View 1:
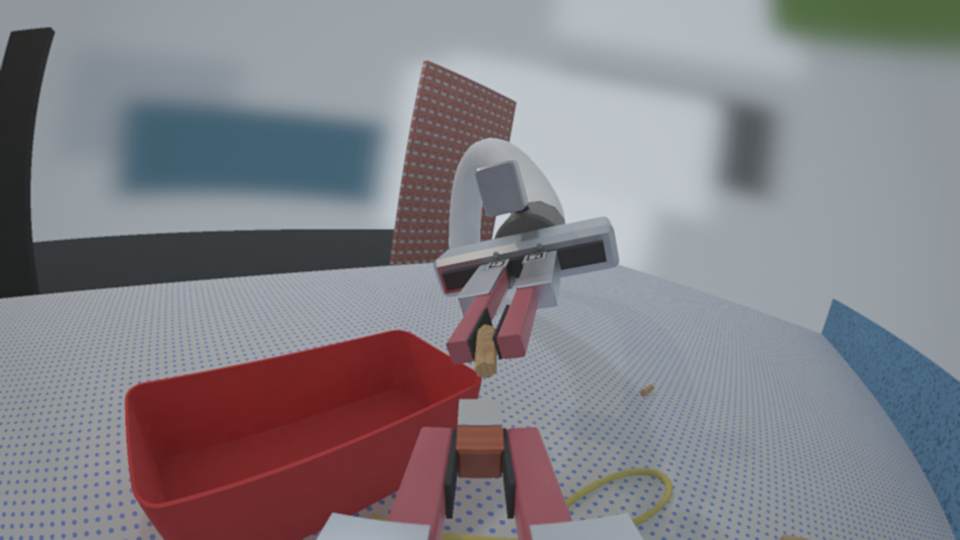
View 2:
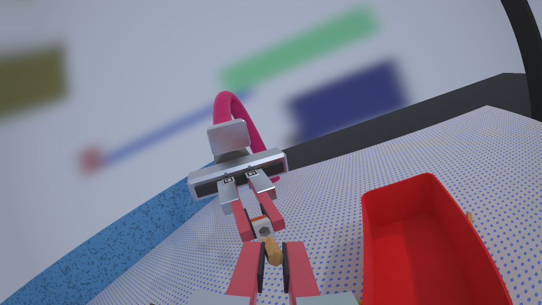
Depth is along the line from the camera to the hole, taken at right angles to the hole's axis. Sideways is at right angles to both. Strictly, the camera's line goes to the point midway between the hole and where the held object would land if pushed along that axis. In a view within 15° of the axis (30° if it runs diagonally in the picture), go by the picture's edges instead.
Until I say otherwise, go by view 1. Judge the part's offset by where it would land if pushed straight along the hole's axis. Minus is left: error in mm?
2 mm

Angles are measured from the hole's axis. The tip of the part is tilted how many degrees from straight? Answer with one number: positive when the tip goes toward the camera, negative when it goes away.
-2°

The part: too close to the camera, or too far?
Too close

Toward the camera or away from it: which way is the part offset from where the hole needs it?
Toward

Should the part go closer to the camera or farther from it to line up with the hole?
Farther

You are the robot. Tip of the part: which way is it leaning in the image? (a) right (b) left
b
